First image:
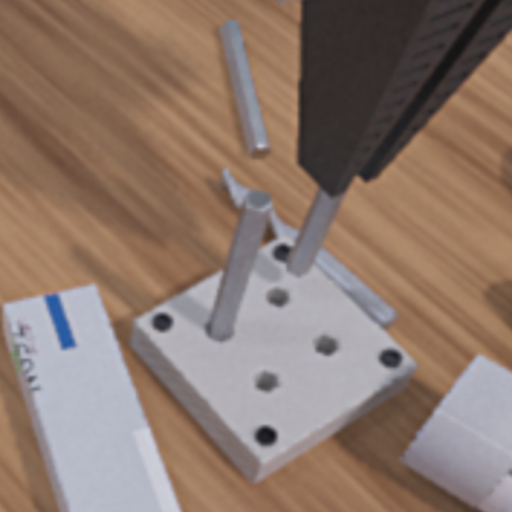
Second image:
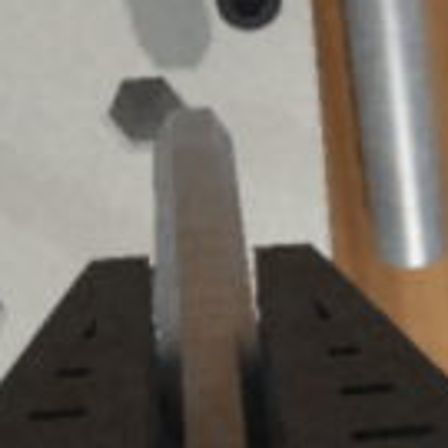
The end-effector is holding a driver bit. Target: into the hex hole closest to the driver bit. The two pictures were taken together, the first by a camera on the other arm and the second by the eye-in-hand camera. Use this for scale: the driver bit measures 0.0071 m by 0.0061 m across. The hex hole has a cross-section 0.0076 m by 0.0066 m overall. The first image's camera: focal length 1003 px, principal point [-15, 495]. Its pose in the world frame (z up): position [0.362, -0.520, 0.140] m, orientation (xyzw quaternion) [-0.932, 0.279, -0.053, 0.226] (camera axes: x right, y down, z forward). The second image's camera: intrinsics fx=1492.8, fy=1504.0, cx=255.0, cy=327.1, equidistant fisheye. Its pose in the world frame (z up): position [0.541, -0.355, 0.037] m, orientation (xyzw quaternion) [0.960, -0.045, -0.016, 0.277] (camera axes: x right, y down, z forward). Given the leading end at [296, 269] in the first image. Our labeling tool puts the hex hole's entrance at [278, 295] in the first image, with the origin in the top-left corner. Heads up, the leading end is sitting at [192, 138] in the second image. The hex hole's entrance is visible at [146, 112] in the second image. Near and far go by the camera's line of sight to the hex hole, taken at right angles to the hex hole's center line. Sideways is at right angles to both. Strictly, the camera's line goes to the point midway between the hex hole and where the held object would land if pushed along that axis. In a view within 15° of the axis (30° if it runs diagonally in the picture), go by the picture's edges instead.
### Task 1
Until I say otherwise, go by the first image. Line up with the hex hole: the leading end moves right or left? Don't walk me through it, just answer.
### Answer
Left
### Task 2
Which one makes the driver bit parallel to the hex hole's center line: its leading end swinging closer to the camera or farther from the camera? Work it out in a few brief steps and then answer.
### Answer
If it were straight, the driver bit would be seen about 42° from end-on
It's seen about 45° from end-on
Its tail end leans 45 - 42 = 3° farther from the camera, so its leading end points closer to the camera
Answer: Farther
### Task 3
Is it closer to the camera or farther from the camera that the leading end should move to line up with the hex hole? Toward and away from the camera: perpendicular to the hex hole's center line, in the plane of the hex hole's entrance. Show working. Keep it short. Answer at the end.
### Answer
The first image: leading end at [296, 269], hex hole at [278, 295]
The second image: leading end at [192, 138], hex hole at [146, 112]
Let g be the gap along the axis, d the offset away from the first image's camera, and s the offset to the right in the first image
s ≈ 2.2 mm
In the first image it looks 8.2 mm out along the axis: 0.64 g + 0.76 d = 8.2
In the second image it looks 1.5 mm out along the axis: 0.41 g - 0.7 d + 0.59 s = 1.5
Solving: g = 7.8 mm, d = 4.3 mm
Answer: Closer
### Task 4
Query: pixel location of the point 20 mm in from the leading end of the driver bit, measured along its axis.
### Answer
[320, 217]
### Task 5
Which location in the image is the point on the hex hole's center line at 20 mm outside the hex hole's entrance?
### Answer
[295, 248]
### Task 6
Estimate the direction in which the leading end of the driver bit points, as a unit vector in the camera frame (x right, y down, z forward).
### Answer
[-0.04, 0.48, 0.88]
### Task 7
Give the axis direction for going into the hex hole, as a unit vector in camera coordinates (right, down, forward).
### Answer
[0.03, 0.45, 0.89]
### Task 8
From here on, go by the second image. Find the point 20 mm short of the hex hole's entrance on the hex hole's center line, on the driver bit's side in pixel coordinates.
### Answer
[129, 212]
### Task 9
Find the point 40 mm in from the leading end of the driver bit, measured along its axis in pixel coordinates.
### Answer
[212, 396]
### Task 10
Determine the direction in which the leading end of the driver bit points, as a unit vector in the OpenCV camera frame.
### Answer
[-0.07, -0.53, 0.84]
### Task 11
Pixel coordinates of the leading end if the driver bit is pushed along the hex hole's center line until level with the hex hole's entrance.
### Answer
[195, 102]
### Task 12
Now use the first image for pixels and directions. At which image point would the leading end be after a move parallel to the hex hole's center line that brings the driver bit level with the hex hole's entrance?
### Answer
[289, 286]
